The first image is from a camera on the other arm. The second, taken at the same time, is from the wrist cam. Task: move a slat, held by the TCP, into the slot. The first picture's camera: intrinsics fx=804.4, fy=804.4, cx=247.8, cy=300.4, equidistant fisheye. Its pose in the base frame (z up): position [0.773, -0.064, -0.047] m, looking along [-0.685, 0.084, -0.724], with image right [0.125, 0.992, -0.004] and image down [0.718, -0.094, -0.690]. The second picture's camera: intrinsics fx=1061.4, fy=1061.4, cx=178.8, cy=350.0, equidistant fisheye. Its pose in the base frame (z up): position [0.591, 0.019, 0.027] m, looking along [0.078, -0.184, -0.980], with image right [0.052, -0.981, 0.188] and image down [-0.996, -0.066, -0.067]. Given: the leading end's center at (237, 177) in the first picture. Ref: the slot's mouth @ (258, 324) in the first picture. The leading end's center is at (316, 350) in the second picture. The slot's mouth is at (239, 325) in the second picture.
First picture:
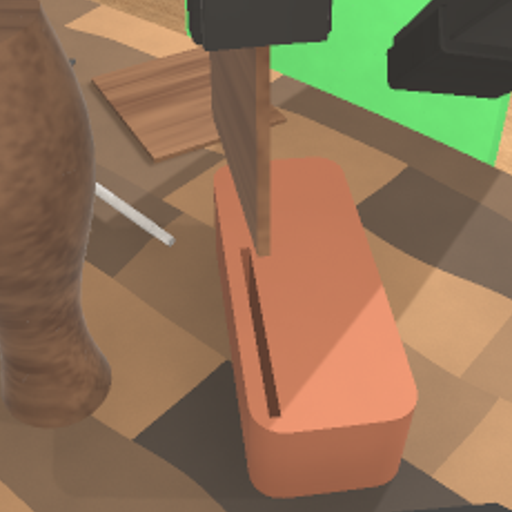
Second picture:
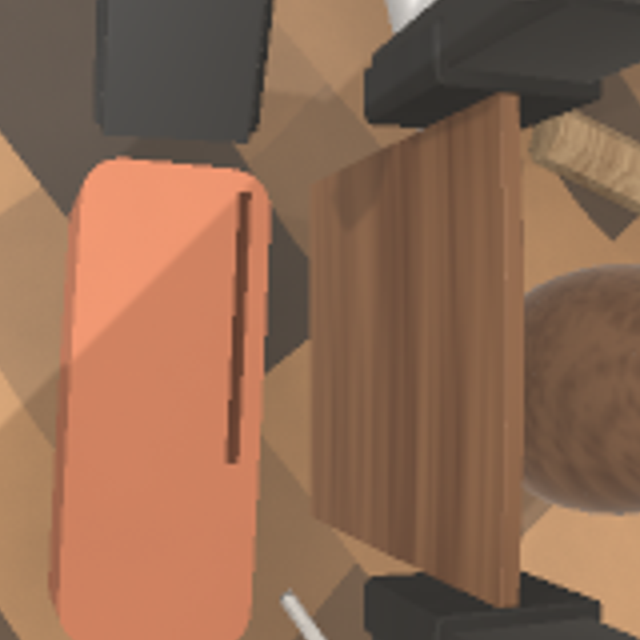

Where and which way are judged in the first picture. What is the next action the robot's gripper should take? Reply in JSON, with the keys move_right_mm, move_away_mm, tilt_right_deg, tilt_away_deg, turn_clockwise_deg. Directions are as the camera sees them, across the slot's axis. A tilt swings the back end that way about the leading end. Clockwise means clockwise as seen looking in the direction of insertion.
{"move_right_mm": 5.6, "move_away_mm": -8.3, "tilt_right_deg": 1, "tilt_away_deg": -4, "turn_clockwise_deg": 4}

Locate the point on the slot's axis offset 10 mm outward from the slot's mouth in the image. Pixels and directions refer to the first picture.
(258, 301)

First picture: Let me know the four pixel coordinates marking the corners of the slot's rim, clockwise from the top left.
(239, 248), (249, 247), (281, 416), (269, 418)

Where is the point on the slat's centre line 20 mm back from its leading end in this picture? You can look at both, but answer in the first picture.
(235, 109)

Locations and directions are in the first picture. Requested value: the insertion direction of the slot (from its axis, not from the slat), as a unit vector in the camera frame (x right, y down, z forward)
[0.00, 0.69, 0.72]

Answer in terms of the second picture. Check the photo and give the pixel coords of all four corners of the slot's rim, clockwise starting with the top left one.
(238, 190), (251, 192), (238, 463), (225, 463)

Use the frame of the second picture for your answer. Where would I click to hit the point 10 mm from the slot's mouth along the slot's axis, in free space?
(249, 321)

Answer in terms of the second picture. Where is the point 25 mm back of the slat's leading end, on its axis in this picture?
(360, 350)

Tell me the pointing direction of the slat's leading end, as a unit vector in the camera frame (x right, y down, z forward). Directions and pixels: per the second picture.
[-0.19, 0.00, 0.98]

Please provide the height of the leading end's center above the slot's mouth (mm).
48

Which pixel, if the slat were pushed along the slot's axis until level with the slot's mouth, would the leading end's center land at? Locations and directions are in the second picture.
(255, 363)

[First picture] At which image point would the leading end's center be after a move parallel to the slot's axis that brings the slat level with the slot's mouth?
(239, 304)
